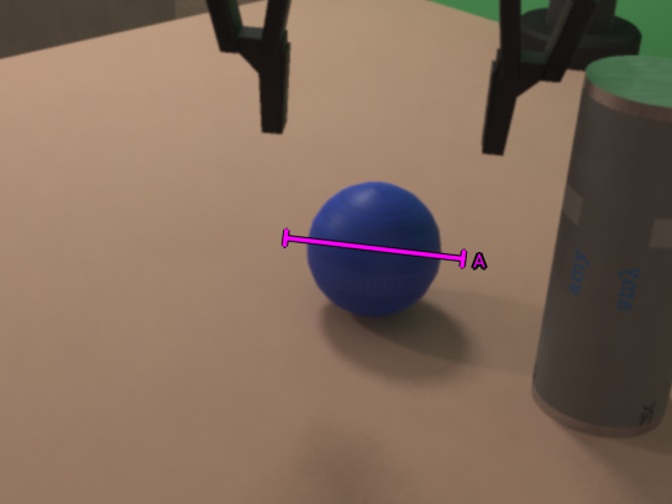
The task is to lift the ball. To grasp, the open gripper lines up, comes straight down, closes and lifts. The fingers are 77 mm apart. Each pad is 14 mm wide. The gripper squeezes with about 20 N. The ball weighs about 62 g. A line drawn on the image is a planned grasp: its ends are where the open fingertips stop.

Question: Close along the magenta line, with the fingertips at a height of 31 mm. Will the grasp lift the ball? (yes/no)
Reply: yes
